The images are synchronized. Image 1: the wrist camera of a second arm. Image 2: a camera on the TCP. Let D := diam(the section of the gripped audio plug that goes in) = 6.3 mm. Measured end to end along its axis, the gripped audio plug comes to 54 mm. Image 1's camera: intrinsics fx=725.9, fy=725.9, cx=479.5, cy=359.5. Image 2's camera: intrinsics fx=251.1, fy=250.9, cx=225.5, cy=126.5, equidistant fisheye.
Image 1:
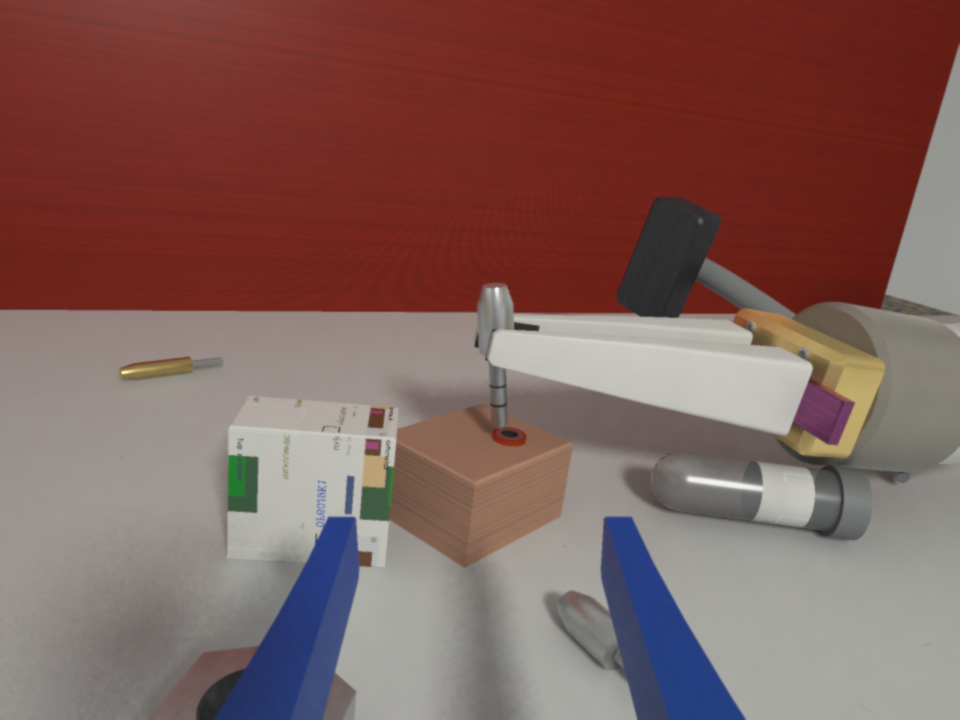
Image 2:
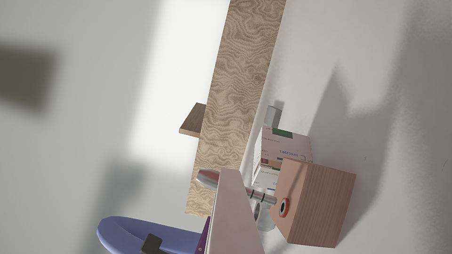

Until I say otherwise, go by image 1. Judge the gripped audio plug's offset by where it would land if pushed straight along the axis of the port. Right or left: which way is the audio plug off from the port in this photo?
It's off to the left.
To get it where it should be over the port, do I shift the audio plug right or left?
right
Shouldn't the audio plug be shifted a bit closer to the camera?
No
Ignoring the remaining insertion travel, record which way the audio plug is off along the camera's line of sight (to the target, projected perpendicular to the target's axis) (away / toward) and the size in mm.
Toward, 3.1 mm
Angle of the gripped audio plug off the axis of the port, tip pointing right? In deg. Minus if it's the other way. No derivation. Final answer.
9
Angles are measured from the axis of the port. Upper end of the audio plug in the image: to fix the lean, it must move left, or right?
right
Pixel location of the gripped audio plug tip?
(499, 426)
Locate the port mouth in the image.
(509, 433)
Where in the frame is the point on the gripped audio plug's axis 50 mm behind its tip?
(494, 297)
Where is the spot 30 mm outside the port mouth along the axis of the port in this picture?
(520, 360)
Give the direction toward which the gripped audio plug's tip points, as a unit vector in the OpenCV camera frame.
[0.04, 0.95, 0.32]
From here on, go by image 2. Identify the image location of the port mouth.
(282, 207)
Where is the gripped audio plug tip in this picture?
(275, 202)
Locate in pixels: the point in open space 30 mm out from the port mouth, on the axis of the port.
(237, 198)
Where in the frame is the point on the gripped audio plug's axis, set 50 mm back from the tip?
(204, 176)
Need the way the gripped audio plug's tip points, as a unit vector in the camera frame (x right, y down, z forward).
[0.94, 0.34, -0.10]
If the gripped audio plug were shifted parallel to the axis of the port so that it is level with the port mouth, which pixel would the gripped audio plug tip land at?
(281, 203)
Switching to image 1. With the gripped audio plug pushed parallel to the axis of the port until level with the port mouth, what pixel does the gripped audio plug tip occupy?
(498, 435)
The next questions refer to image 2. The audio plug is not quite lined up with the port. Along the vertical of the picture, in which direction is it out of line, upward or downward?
Upward
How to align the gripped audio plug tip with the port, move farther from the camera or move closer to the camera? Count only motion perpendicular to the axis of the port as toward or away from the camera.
closer
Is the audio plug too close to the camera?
No.
